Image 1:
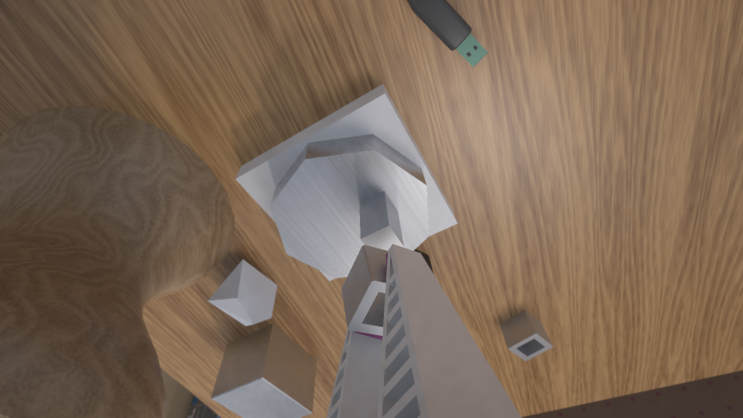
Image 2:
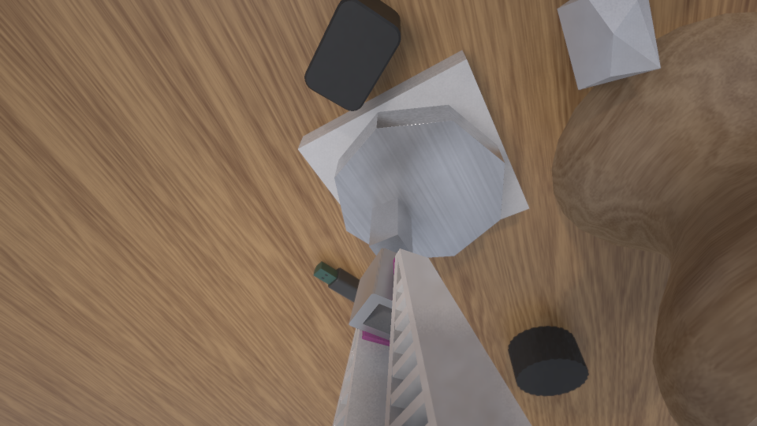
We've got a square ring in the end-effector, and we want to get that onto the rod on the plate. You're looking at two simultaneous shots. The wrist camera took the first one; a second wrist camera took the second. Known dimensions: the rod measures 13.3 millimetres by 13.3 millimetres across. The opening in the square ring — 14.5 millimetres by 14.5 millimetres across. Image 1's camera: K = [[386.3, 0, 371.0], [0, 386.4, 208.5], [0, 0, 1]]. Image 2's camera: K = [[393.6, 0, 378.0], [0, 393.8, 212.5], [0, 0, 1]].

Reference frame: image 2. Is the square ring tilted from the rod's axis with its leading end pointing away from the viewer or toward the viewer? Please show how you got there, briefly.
If it were straight, the square ring would be seen about 46° from end-on
It's seen about 51° from end-on
Its tail end leans 51 - 46 = 5° away from the viewer, so its leading end points toward the viewer
So: toward
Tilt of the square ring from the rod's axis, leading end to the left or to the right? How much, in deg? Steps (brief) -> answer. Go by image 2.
Leading end at (397, 275)
10 mm back along its center line: (394, 297)
If it were straight, that would be at (397, 296)
The difference has a component of 3.7 px to the left
At about 2.83 px/mm, that's 3.7 / 2.83 = 1.3 mm
Its tail end leans asin(1.3 / 10) = 7° that way, so its leading end points to the right
So: right, 7 degrees
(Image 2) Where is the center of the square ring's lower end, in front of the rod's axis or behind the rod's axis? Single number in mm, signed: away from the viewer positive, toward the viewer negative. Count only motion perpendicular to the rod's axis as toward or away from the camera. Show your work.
Image 2: leading end at (397, 275), rod at (391, 251)
Image 1: leading end at (378, 274), rod at (382, 243)
Let g be the gap along the axis, d the offset away from image 2's camera, and s the offset to the right in image 2
s ≈ 2.6 mm
In image 2 it looks 8.9 mm out along the axis: 0.68 g + 0.73 d - 0.01 s = 8.9
In image 1 it looks 11.6 mm out along the axis: 0.65 g - 0.76 d - 0.06 s = 11.6
Solving: g = 15.5 mm, d = -2.2 mm
So: -2.2
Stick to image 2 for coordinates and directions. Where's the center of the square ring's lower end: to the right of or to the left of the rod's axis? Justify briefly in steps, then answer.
Leading end at (397, 275), rod at (391, 251)
Gap along the axis ≈ 15.5 mm
Pushed straight on, it lands at (397, 247)
Its miss has a component of 6.5 px to the right
Scale that way ≈ 2.47 px/mm
Offset = 6.5 / 2.47 = 2.6 mm
So: right
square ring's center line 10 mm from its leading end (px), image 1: (383, 291)
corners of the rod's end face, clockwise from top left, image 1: (360, 239), (389, 225), (404, 247), (376, 259)
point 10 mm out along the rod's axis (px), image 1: (384, 259)
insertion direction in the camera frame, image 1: [-0.04, -0.58, 0.81]
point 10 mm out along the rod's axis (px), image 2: (390, 268)
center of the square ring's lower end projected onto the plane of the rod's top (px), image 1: (376, 247)
